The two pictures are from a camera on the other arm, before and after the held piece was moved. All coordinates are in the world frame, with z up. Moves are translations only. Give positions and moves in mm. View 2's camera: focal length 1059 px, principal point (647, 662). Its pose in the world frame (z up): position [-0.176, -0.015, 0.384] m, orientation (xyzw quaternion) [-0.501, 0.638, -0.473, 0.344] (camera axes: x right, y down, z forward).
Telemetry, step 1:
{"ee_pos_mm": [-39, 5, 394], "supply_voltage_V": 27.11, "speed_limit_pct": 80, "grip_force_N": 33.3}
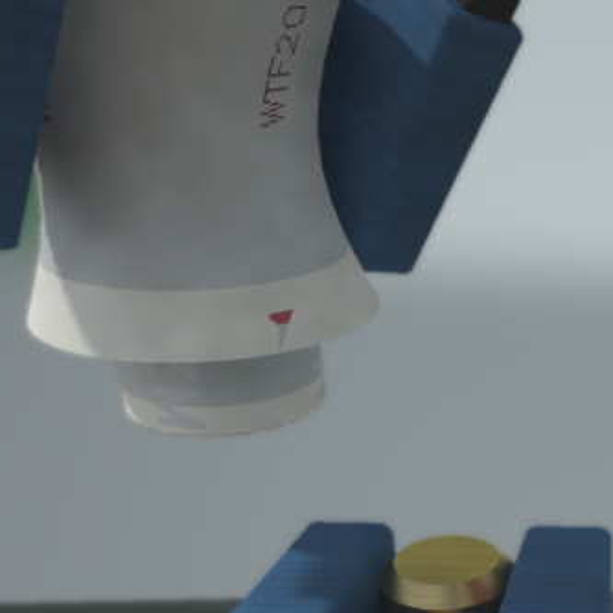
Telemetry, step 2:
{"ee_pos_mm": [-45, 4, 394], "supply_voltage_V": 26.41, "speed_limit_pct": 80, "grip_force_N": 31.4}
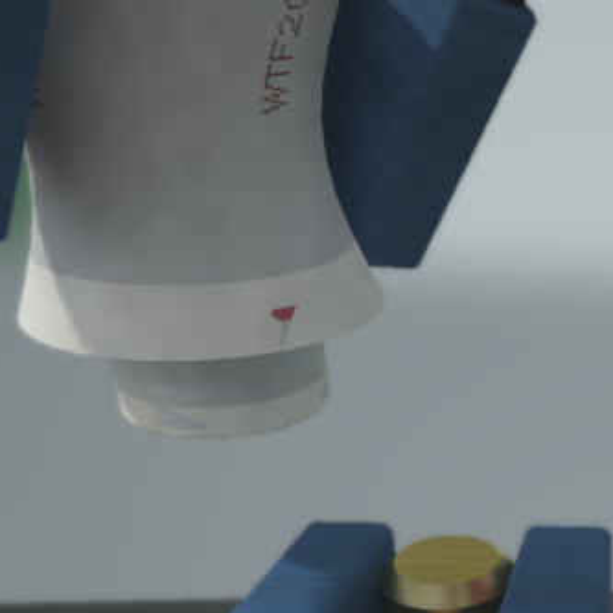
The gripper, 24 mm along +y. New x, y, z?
[-45, 28, 394]

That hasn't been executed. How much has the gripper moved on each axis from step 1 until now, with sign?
[-6, -1, 0]
